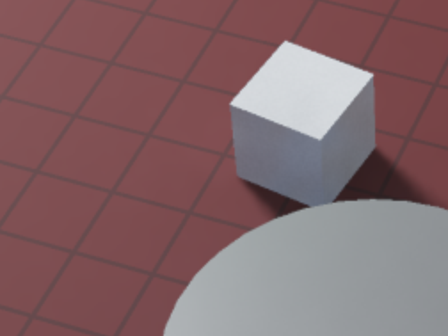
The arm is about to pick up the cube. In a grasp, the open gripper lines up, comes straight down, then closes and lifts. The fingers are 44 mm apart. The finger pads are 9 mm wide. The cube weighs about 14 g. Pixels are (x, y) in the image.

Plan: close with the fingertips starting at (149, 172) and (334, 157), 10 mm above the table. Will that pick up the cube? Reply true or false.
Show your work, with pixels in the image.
Way in: a finger hits the cube at (334, 124).
Answer: false
